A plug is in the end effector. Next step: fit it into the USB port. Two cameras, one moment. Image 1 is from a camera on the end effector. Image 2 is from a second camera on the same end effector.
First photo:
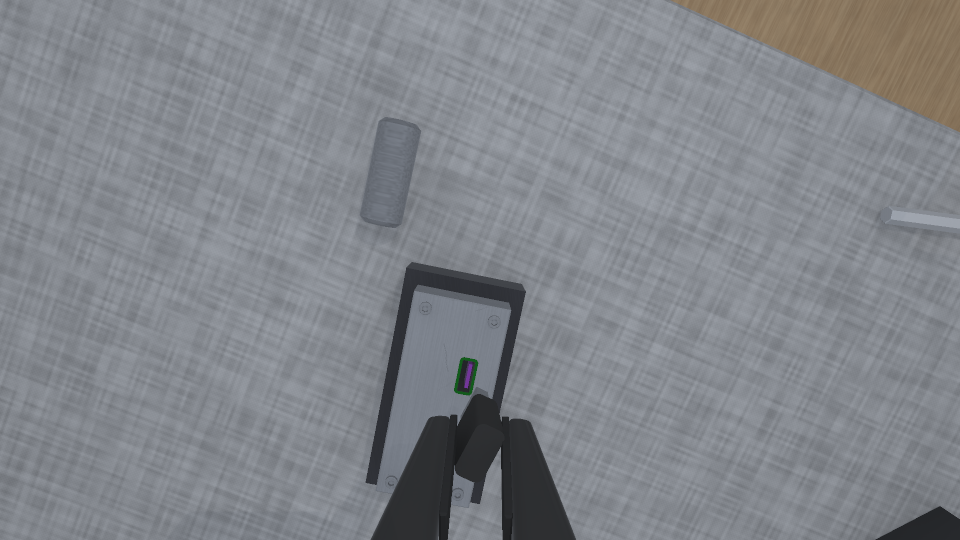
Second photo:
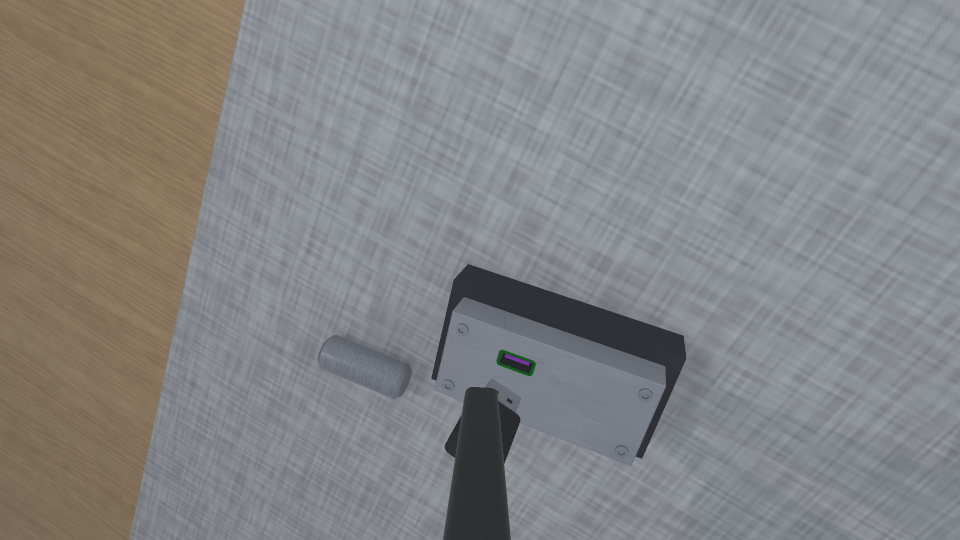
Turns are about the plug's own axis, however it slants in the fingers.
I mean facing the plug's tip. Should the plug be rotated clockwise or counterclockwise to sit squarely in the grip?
Clockwise
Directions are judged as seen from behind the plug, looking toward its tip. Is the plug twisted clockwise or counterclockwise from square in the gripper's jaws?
Clockwise
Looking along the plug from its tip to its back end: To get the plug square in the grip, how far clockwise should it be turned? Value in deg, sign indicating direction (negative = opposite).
26
